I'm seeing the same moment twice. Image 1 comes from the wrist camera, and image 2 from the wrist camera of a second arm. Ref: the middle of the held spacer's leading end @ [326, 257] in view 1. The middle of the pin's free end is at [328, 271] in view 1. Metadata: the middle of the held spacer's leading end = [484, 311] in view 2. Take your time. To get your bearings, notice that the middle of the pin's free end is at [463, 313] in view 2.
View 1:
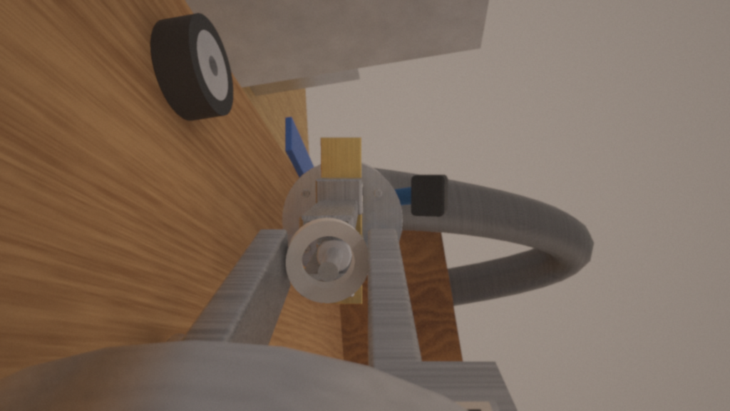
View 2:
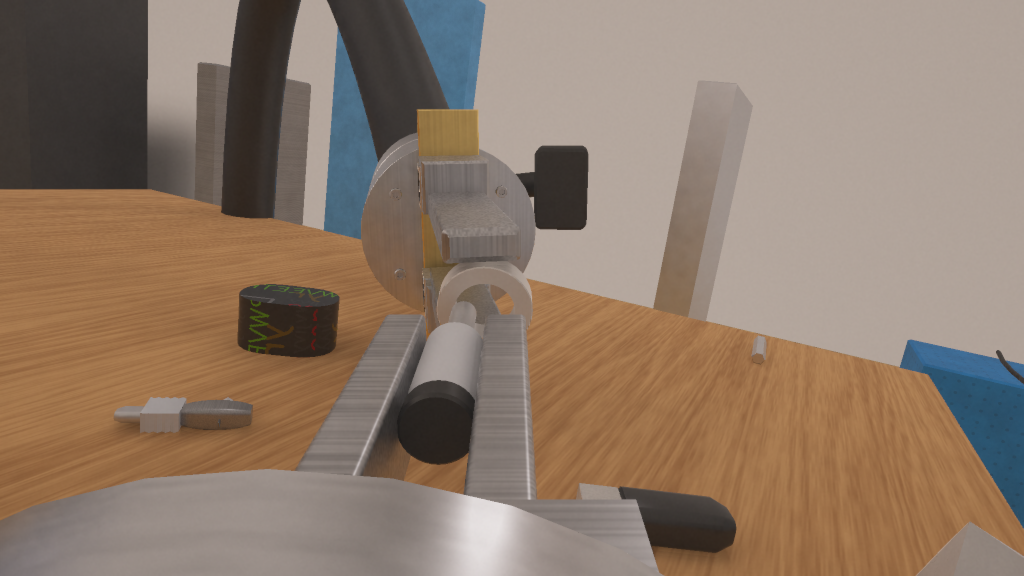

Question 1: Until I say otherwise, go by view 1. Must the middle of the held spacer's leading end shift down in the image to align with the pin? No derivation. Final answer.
Yes
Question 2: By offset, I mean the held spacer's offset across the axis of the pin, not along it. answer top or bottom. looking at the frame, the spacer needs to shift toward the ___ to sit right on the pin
bottom
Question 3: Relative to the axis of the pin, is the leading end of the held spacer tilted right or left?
Left
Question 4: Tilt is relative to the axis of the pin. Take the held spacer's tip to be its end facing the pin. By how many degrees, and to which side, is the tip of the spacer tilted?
9° to the left
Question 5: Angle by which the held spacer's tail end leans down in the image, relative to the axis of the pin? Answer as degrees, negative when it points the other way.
0
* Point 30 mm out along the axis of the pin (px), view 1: [317, 300]
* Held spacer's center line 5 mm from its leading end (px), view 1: [327, 260]
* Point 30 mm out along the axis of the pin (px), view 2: [471, 281]
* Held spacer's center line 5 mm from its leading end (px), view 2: [485, 302]
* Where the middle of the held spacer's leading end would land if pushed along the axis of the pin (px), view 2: [484, 313]
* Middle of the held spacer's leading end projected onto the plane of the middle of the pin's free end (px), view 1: [327, 255]
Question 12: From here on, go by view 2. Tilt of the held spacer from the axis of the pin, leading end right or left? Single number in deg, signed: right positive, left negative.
+2
